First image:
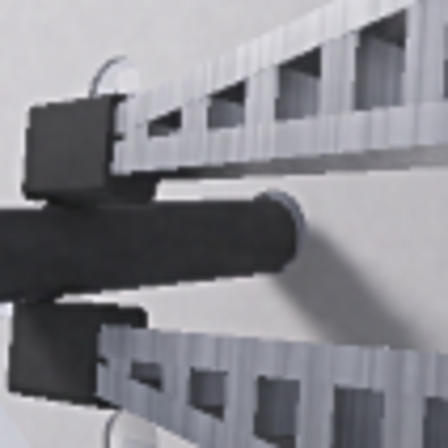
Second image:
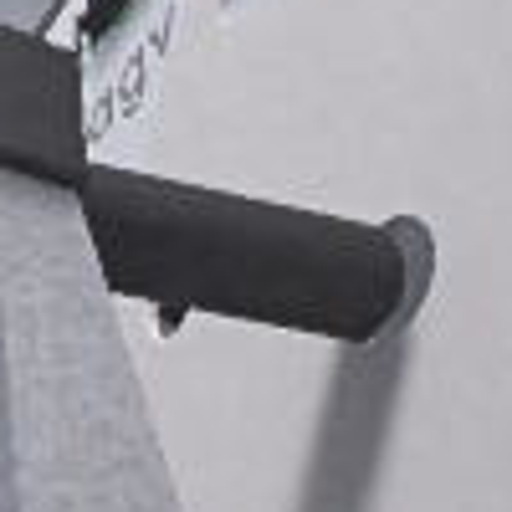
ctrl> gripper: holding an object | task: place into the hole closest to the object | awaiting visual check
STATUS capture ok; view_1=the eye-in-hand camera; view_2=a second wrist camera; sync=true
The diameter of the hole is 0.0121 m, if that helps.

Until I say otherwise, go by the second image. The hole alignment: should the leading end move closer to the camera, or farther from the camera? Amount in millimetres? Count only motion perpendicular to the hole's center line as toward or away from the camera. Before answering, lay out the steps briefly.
The second image: leading end at [380, 287], hole at [388, 278]
The first image: leading end at [271, 235], hole at [268, 232]
Let g be the gap along the axis, d the offset away from the second image's camera, and s the offset downward in the second image
s ≈ 1.0 mm
In the second image it looks 0.3 mm out along the axis: 0.81 g + 0.58 d = 0.3
In the first image it looks 0.3 mm across the axis (down is positive): 0.76 d + 0.65 s = 0.3
Solving: g = 0.7 mm, d = -0.5 mm
So: farther, 0.5 mm
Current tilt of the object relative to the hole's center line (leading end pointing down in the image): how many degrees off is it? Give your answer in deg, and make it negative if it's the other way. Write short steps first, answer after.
Leading end at [380, 287]
20 mm back along its center line: [174, 243]
If it were straight, that would be at [191, 221]
The difference has a component of 26.6 px down in the image
At about 11.71 px/mm, that's 26.6 / 11.71 = 2.3 mm
Its back end leans asin(2.3 / 20) = 7° that way, so its leading end points up in the image
So: -7
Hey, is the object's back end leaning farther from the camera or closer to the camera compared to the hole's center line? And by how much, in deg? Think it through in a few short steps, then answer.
If it were straight, the object would be seen about 54° from end-on
It's seen about 61° from end-on
Its back end leans 61 - 54 = 7° farther from the camera, so its leading end points closer to the camera
So: farther, 7°
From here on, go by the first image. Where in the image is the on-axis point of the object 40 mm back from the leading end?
[57, 251]
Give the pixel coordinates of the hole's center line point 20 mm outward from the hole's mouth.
[173, 215]
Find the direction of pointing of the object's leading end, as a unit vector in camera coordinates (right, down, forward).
[0.79, -0.06, 0.61]
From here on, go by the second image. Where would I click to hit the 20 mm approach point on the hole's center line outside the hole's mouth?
[200, 212]
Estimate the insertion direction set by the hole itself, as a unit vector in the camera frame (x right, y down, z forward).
[0.90, 0.29, 0.33]
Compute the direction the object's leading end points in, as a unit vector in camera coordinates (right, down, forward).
[0.96, 0.19, 0.22]
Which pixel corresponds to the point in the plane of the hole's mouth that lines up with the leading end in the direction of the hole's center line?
[387, 289]
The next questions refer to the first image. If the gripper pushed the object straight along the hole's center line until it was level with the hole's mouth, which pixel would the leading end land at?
[274, 235]
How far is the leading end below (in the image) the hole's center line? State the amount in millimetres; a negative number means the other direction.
0.3
